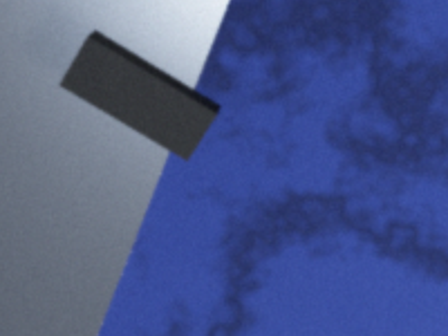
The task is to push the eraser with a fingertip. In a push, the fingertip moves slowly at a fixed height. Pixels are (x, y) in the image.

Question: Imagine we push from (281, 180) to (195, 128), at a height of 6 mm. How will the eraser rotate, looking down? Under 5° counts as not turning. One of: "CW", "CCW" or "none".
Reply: none
